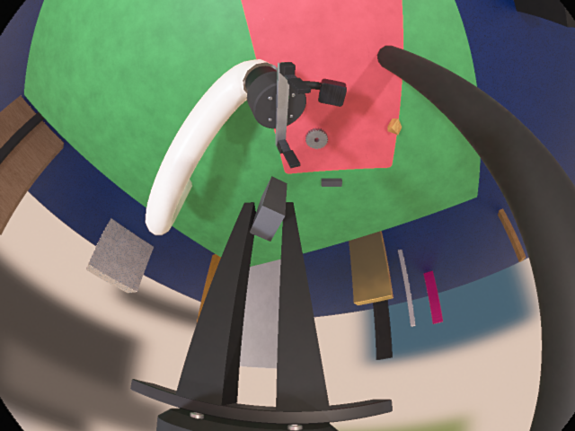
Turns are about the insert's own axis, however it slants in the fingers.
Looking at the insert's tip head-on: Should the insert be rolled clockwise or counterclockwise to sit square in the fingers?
clockwise

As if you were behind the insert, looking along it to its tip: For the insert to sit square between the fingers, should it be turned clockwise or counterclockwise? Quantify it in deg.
counterclockwise, 27°

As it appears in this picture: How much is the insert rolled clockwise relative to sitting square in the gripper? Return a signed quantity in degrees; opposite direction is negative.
27

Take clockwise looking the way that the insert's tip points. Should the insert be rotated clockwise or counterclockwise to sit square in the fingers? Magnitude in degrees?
counterclockwise, 27°
